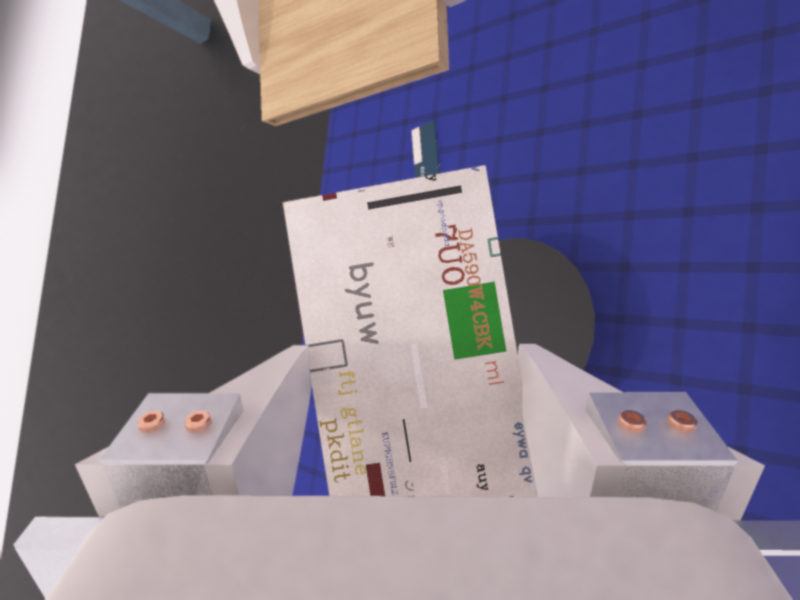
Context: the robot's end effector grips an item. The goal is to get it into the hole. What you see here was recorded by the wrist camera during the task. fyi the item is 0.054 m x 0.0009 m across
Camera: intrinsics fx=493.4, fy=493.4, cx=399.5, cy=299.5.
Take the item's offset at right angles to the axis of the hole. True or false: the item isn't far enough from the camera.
True
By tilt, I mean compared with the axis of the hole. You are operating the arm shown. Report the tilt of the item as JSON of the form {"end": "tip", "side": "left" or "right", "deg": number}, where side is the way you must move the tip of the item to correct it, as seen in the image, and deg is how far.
{"end": "tip", "side": "right", "deg": 7}
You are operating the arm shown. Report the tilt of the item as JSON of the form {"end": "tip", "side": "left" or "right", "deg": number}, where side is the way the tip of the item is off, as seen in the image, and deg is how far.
{"end": "tip", "side": "left", "deg": 7}
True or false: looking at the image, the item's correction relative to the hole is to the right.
False
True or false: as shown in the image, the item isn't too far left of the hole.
True
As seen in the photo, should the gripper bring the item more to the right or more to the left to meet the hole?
It should bring it more to the left.
